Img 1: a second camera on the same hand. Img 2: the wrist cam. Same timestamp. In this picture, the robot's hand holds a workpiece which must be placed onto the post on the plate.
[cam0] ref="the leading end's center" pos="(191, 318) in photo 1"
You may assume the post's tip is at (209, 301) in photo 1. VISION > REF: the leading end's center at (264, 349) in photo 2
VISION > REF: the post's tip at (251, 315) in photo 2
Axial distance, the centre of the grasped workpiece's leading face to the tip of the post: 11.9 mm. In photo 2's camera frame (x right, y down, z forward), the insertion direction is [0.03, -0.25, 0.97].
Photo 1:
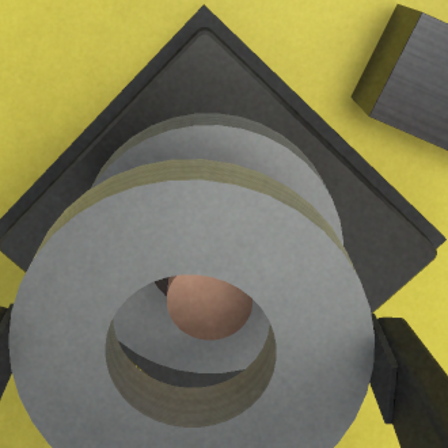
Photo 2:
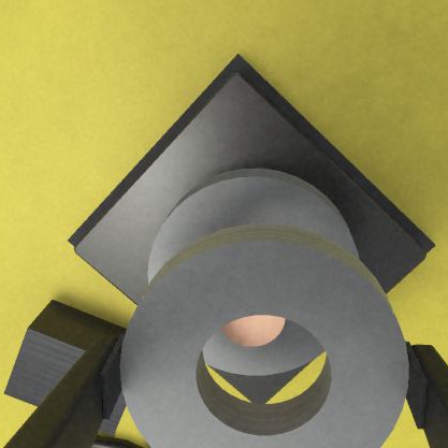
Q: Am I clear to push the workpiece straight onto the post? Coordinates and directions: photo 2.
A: Yes. It's lined up and straight, so push it straight on.
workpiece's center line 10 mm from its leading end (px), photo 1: (190, 347)
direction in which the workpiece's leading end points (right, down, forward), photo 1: [0.03, -0.25, 0.97]
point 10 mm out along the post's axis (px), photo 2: (249, 334)
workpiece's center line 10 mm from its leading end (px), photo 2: (263, 372)
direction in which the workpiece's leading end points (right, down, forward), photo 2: [0.03, -0.25, 0.97]
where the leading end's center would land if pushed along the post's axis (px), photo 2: (265, 325)
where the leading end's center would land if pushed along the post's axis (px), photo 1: (192, 289)
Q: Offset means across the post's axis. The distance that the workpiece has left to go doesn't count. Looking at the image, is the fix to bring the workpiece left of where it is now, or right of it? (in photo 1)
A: The fix is to bring it right.
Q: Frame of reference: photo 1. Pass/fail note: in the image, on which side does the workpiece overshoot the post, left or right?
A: Left
